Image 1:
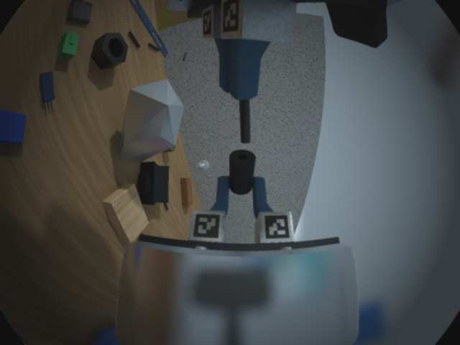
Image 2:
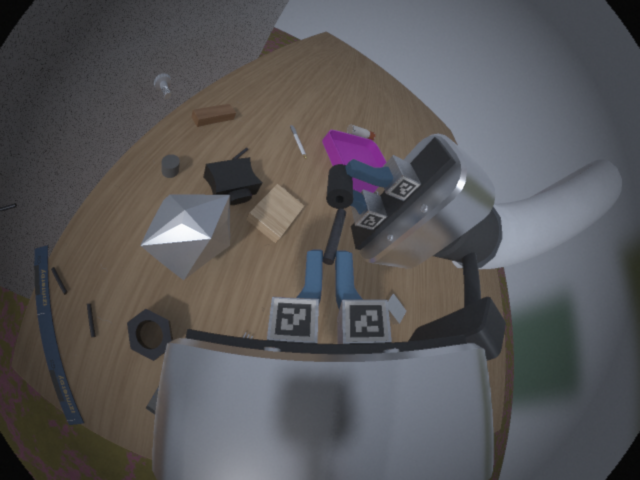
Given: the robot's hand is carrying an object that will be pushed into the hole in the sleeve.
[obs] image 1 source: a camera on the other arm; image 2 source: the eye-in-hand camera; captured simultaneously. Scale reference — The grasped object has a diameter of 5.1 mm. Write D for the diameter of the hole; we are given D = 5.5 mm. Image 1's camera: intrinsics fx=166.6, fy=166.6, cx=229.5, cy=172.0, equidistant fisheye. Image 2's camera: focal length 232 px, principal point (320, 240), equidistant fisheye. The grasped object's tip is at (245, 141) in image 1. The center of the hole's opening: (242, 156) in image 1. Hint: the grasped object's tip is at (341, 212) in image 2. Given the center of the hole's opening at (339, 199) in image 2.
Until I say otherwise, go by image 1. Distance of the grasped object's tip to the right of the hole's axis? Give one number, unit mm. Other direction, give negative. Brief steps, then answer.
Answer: Tip at (245, 141), hole at (242, 156)
Gap along the axis ≈ 10.6 mm
Pushed straight in, it lands at (244, 157)
Its miss has a component of 2.1 px to the right
Scale that way ≈ 1.79 px/mm
Offset = 2.1 / 1.79 = 1.2 mm
=> 1.2

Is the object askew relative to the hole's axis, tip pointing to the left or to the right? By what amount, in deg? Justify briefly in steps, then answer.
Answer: Tip at (245, 141)
20 mm back along its center line: (244, 103)
If it were straight, that would be at (247, 105)
The difference has a component of 3.5 px to the left
At about 2.14 px/mm, that's 3.5 / 2.14 = 1.6 mm
Its back end leans asin(1.6 / 20) = 5° that way, so its tip points to the right
=> right, 5 deg

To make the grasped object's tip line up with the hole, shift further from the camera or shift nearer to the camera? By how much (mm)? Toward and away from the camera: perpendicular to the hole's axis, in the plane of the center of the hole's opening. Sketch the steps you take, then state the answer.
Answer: Image 1: tip at (245, 141), hole at (242, 156)
Image 2: tip at (341, 212), hole at (339, 199)
Let g be the gap along the axis, d the offset away from image 1's camera, and s the offset to the right in image 1
s ≈ 1.2 mm
In image 1 it looks 8.1 mm out along the axis: 0.8 g + 0.6 d = 8.1
In image 2 it looks 6.6 mm out along the axis: 0.67 g - 0.41 d - 0.62 s = 6.6
Solving: g = 10.6 mm, d = -0.6 mm
=> further, 0.6 mm

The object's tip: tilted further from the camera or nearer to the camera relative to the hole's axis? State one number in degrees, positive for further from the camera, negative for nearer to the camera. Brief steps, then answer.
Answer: Tip at (245, 141)
20 mm back along its center line: (244, 103)
If it were straight, that would be at (247, 105)
The difference has a component of 2.0 px further from the camera
At about 0.67 px/mm, that's 2.0 / 0.67 = 3.0 mm
Its back end leans asin(3.0 / 20) = 9° that way, so its tip points nearer to the camera
=> -9
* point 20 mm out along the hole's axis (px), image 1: (244, 124)
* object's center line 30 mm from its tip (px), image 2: (328, 260)
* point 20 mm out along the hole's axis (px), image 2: (338, 227)
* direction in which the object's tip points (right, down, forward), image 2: [0.25, -0.76, 0.60]
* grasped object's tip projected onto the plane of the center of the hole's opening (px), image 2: (341, 198)

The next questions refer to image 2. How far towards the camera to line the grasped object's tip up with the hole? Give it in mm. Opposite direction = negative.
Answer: -0.7
